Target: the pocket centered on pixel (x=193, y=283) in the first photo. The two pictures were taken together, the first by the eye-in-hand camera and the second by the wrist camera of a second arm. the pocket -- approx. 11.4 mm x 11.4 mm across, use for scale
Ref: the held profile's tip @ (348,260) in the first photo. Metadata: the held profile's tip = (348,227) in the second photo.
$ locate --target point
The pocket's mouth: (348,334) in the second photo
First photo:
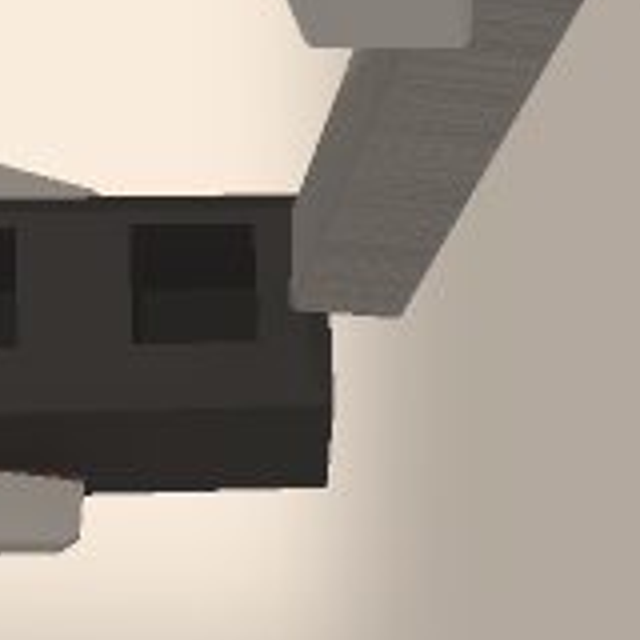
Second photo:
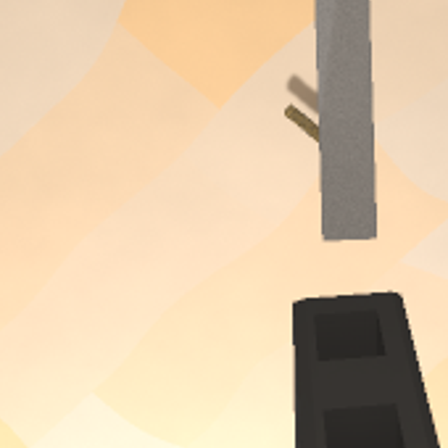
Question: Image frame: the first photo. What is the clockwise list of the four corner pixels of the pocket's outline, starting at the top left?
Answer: (129,225), (254,223), (258,341), (132,344)

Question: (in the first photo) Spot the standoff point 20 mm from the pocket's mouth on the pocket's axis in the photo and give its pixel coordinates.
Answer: (185,211)

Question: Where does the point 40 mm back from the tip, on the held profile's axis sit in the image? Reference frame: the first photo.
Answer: (431,84)

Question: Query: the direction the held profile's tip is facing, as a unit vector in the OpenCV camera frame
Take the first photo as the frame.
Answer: [-0.25, 0.19, 0.95]

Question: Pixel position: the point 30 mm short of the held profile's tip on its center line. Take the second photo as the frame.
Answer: (343,66)

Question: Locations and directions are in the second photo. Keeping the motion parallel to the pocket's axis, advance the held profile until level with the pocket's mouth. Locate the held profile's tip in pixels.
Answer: (349,282)

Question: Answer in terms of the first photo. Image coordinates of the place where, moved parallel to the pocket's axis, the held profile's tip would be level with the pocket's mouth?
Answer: (344,297)

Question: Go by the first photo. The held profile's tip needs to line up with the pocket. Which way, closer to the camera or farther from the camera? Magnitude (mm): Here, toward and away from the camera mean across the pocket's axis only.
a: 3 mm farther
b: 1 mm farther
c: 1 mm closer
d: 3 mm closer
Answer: b

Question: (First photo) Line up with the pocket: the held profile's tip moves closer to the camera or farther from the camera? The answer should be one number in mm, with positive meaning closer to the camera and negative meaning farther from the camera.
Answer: -1

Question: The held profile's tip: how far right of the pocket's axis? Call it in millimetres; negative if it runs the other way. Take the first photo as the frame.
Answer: +14

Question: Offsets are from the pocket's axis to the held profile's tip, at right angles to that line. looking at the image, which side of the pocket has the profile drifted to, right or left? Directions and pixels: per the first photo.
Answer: right

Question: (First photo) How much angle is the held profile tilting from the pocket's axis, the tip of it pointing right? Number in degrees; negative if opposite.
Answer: -7

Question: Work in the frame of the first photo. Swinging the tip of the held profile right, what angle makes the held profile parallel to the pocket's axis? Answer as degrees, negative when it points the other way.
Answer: +7

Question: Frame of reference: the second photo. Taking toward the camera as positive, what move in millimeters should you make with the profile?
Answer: 14 mm

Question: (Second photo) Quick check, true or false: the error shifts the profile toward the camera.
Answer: False

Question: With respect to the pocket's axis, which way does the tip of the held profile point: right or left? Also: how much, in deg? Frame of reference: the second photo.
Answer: right, 1 degree
